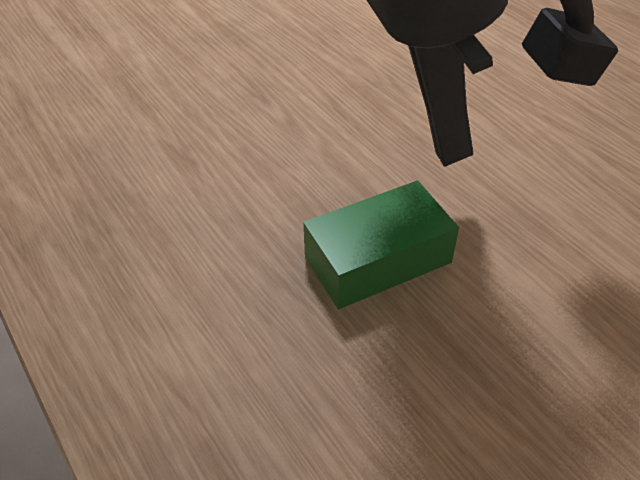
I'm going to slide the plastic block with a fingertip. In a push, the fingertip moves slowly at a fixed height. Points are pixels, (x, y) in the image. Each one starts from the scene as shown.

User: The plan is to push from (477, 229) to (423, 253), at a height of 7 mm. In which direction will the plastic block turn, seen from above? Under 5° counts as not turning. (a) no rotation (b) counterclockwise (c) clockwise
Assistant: c

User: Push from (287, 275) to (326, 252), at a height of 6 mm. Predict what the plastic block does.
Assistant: It slides, and turns clockwise by about 15° (seen from above).

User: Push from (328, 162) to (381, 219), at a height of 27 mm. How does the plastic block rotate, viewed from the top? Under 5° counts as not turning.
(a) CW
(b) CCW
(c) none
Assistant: a
